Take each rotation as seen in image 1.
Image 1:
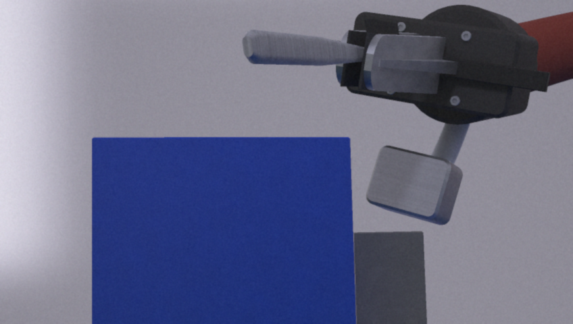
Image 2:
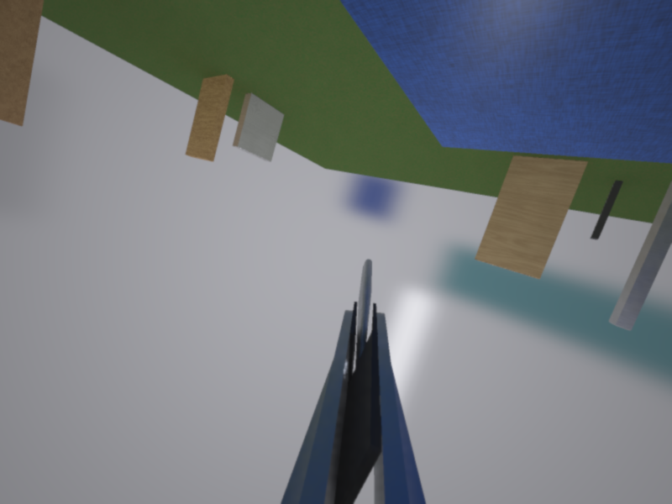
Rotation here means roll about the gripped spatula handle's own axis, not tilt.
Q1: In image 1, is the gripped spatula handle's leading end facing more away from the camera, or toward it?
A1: Toward

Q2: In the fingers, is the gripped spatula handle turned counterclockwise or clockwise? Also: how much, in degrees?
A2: Counterclockwise, 18 degrees
